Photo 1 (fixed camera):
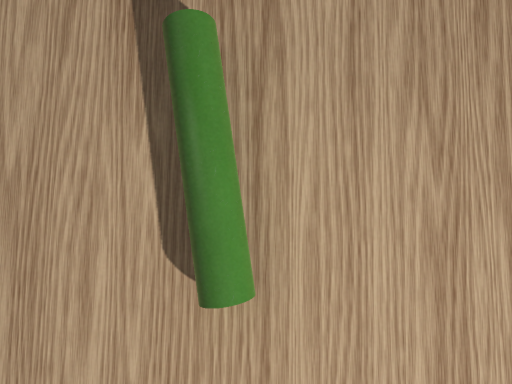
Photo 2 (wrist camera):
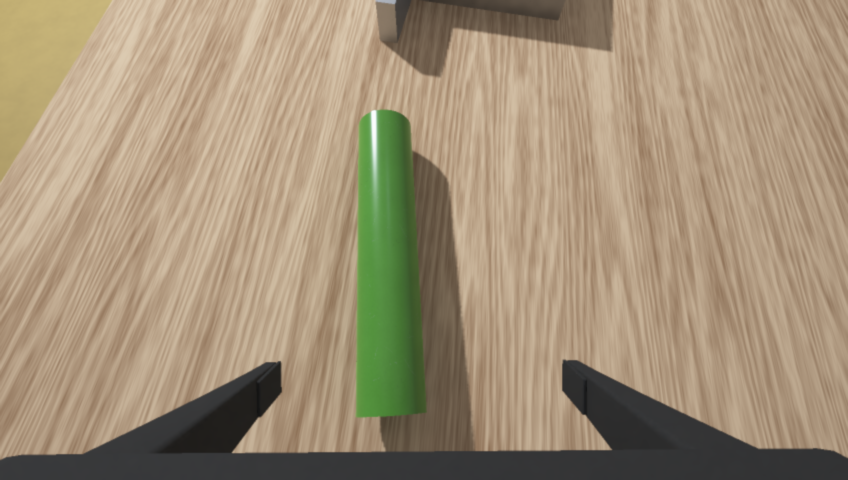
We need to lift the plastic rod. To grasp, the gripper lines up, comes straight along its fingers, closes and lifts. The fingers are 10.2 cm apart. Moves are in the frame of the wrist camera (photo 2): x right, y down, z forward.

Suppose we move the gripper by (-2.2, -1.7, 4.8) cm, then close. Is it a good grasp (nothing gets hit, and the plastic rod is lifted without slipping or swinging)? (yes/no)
no
